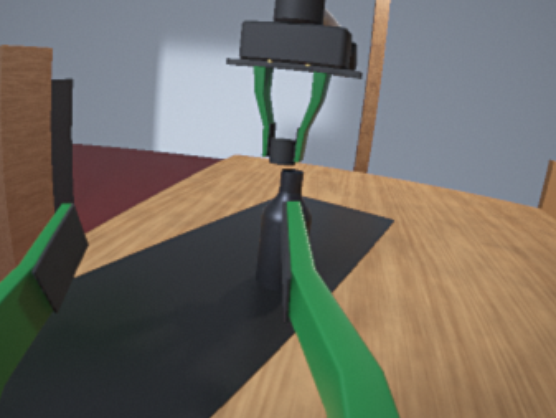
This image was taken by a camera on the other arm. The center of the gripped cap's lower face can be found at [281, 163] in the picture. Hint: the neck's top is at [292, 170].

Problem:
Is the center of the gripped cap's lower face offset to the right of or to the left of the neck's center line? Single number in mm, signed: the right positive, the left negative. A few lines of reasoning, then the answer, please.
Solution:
Lower end at [281, 163], neck at [292, 170]
Gap along the axis ≈ 3.0 mm
Pushed straight on, it lands at [281, 166]
Its miss has a component of 11.6 px to the left
Scale that way ≈ 1.09 px/mm
Offset = 11.6 / 1.09 = 10.6 mm
Final answer: -10.6
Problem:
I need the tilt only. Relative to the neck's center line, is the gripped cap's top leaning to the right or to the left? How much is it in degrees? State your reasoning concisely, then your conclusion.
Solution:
Lower end at [281, 163]
20 mm back along its center line: [284, 142]
If it were straight, that would be at [284, 142]
The difference has a component of 0.0 px to the left
At about 1.09 px/mm, that's 0.0 / 1.09 = 0.0 mm
Its top leans asin(0.0 / 20) = 0° that way
Final answer: 0 degrees
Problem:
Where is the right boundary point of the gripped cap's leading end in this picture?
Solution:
[295, 165]
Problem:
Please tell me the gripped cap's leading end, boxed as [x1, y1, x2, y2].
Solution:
[268, 161, 295, 166]
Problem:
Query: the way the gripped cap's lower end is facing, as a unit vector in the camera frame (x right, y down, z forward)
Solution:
[-0.11, 0.95, 0.30]
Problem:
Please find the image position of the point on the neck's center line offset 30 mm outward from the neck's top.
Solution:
[296, 137]
